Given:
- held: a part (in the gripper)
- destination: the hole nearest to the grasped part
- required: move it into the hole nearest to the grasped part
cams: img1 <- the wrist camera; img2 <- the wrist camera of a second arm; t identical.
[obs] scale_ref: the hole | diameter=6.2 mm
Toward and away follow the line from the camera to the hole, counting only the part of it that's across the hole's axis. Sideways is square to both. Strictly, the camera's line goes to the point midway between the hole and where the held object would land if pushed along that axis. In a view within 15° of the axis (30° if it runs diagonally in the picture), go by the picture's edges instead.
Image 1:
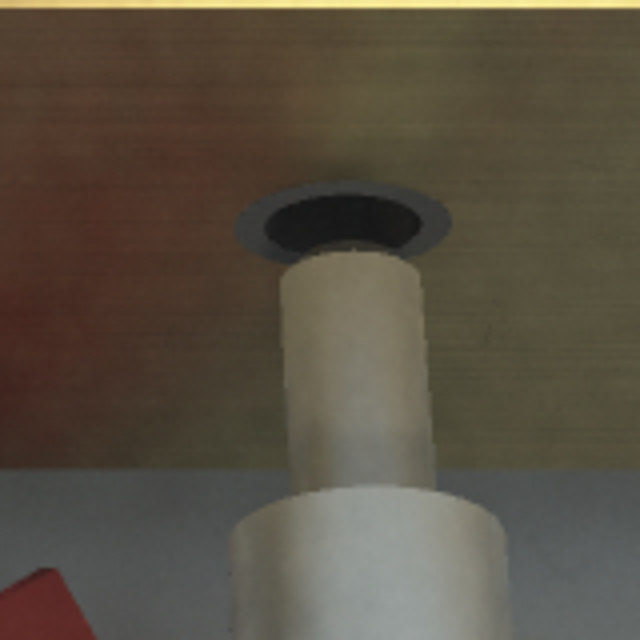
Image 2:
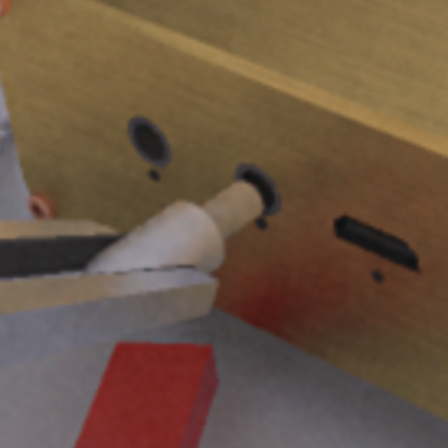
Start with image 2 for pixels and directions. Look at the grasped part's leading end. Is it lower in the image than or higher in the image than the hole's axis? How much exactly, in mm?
0.2 mm lower
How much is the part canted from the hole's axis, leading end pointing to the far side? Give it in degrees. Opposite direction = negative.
2
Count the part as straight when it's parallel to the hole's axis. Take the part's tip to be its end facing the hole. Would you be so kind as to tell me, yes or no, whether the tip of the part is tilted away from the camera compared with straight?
Yes
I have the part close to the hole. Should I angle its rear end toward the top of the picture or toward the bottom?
Bottom
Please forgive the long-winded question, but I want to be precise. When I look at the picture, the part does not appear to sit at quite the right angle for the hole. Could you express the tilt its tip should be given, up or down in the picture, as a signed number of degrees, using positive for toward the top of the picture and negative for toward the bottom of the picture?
+2°
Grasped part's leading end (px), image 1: (348, 262)
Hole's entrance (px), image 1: (342, 225)
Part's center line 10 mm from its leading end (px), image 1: (364, 514)
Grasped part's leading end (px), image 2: (251, 195)
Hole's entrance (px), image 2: (257, 189)
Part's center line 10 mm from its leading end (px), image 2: (200, 231)
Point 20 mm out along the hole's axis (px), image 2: (154, 268)
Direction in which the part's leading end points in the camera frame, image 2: [0.55, -0.43, 0.72]
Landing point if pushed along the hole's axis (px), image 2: (258, 190)
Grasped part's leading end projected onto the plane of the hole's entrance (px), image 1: (346, 226)
